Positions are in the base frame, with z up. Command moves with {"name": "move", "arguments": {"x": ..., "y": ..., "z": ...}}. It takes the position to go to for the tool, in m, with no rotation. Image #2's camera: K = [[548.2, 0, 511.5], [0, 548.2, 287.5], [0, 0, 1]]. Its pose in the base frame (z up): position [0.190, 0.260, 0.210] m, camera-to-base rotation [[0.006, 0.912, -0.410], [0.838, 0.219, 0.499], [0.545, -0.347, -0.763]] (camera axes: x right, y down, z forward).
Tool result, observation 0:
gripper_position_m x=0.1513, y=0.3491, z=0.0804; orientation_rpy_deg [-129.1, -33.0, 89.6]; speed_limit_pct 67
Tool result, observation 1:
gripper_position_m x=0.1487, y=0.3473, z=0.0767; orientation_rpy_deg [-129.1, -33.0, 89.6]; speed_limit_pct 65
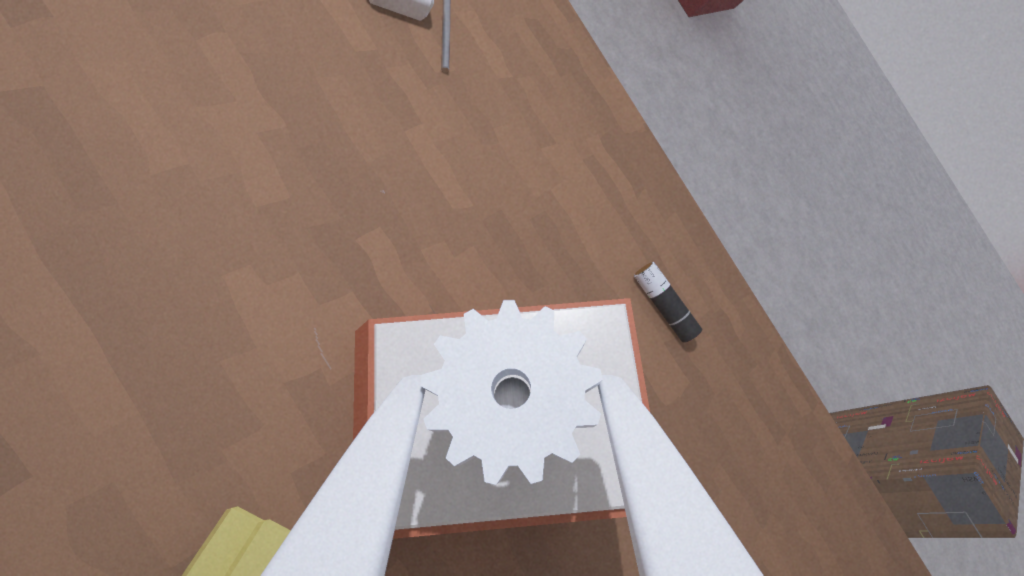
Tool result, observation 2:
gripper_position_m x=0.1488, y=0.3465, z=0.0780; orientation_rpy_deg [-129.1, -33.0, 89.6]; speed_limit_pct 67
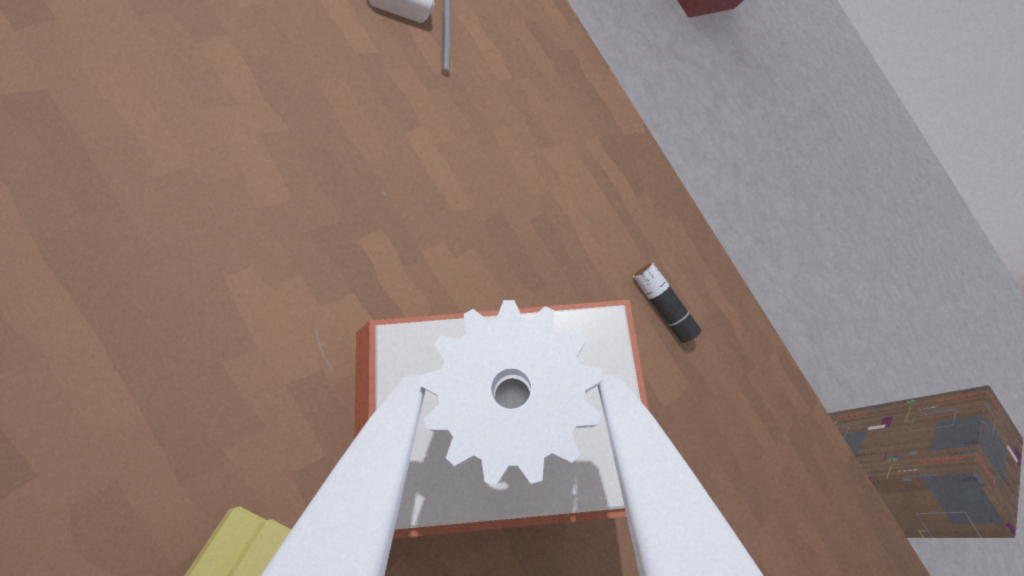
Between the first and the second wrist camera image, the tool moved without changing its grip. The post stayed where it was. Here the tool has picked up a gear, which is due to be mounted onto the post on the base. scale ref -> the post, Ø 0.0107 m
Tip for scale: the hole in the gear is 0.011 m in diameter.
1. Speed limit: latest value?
67%
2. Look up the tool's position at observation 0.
x=0.1513, y=0.3491, z=0.0804
